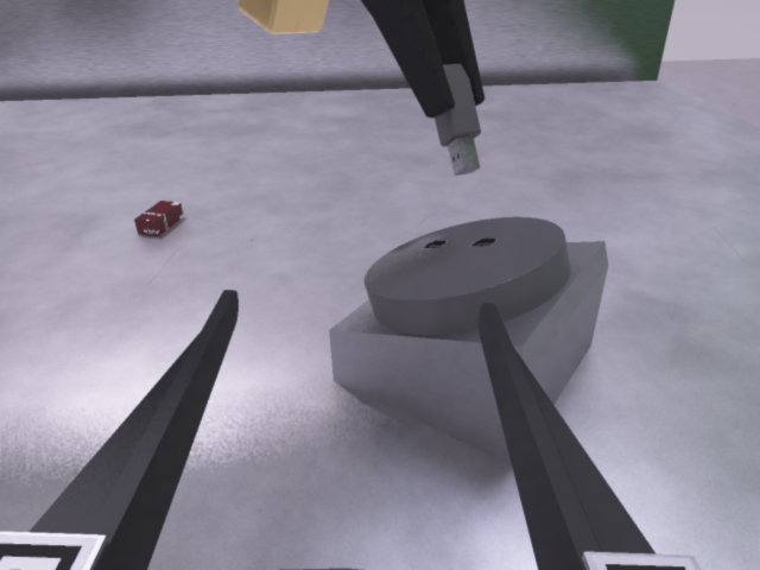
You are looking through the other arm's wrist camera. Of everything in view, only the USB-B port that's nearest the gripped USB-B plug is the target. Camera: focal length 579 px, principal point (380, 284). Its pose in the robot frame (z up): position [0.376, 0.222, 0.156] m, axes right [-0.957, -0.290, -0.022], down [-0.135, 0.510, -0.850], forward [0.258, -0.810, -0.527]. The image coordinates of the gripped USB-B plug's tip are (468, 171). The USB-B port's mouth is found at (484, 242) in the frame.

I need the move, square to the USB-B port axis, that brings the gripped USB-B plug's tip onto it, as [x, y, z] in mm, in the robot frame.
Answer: [-0.1, -0.2, 0.0]

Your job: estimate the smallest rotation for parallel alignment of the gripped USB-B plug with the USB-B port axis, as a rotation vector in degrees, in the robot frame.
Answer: [-22, -6, 6]

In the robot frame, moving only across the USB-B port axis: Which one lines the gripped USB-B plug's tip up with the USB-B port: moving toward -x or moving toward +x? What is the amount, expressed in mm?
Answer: -x, 0.1 mm

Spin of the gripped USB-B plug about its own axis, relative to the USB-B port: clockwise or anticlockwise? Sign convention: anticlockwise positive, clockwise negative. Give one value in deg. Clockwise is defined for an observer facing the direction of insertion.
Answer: -28

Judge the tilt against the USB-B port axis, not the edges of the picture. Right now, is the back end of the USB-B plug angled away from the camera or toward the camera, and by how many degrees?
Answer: Away from the camera, 24 degrees

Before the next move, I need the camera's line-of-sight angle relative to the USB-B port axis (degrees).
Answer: 71°

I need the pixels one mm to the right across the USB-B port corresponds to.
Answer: 2.7

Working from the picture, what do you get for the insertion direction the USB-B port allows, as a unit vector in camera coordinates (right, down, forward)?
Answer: [0.28, 0.90, 0.35]
